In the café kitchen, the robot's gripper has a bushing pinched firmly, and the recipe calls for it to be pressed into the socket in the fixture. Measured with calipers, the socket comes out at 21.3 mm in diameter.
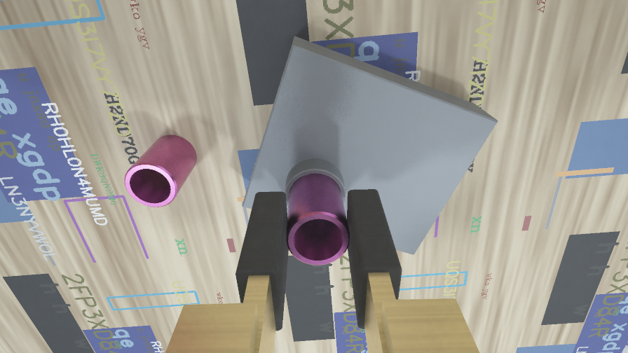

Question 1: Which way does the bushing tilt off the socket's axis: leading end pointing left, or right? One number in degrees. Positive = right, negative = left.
-1

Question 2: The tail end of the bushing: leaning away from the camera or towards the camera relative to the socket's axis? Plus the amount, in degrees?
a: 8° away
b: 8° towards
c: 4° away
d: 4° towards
d

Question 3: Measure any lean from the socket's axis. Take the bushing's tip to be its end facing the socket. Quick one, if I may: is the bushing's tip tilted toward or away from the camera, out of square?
Away
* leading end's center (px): (315,197)
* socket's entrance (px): (315,196)
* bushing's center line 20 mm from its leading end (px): (317,224)
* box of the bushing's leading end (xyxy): [289, 173, 341, 220]
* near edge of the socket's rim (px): (314,173)
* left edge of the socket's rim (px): (288,197)
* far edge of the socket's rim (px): (315,218)
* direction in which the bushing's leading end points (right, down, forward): [-0.03, -0.41, 0.91]
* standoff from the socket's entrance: 1 mm
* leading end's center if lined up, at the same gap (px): (315,197)
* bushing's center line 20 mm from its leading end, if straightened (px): (316,227)
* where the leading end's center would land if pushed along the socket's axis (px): (315,196)
